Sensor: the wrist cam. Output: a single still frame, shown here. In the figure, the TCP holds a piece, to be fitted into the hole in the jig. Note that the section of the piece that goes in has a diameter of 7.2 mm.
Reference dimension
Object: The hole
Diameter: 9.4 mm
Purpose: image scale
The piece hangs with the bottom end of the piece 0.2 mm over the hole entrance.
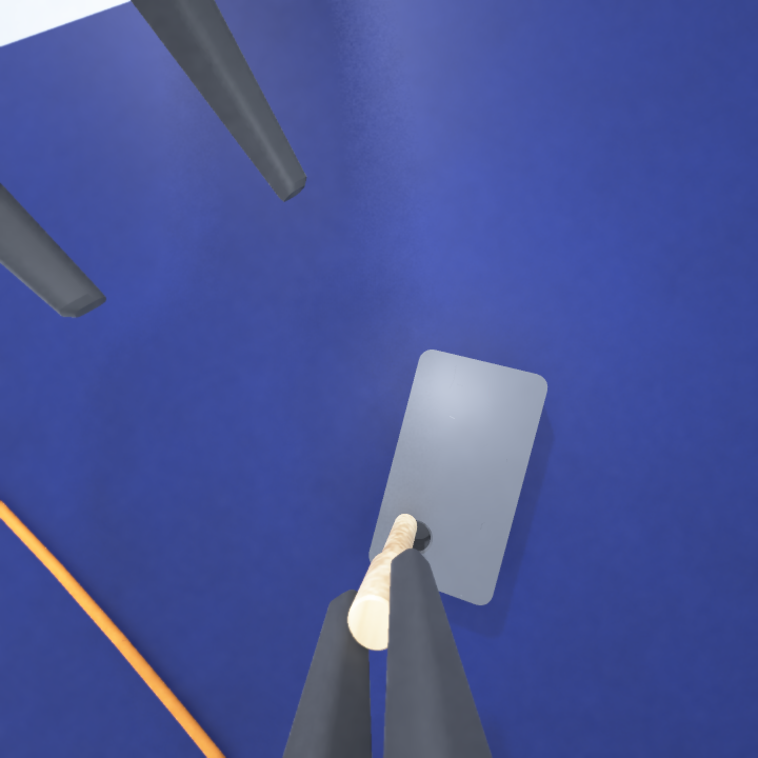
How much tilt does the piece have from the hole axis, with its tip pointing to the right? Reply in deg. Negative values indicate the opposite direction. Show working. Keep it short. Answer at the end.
Tip at [406, 524]
50 mm back along its center line: [374, 621]
If it were straight, that would be at [374, 621]
The difference has a component of 0.0 px to the right
At about 5.49 px/mm, that's 0.0 / 5.49 = 0.0 mm
Its back end leans asin(0.0 / 50) = 0° that way
Final answer: 0
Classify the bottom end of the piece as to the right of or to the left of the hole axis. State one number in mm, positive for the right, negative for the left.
-4.0
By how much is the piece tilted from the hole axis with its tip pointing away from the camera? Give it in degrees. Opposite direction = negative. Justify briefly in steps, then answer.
If it were straight, the piece would be seen about 21° from end-on
It's seen about 21° from end-on
Its back end leans 21 - 21 = 0°
Final answer: 0
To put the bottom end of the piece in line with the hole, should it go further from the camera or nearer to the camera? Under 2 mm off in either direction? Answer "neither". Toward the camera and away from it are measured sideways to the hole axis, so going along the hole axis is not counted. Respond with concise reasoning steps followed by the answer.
Tip at [406, 524], hole at [415, 537]
Gap along the axis ≈ 0.2 mm
Pushed straight in, it lands at [406, 524]
Its miss has a component of 9.1 px nearer to the camera
Scale that way ≈ 3.11 px/mm
Offset = 9.1 / 3.11 = 2.9 mm
Final answer: further
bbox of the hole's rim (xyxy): [401, 522, 430, 552]
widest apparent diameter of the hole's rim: 31 px
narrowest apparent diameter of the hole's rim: 28 px
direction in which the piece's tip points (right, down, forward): [0.19, 0.03, 0.98]
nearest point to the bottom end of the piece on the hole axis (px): [415, 537]
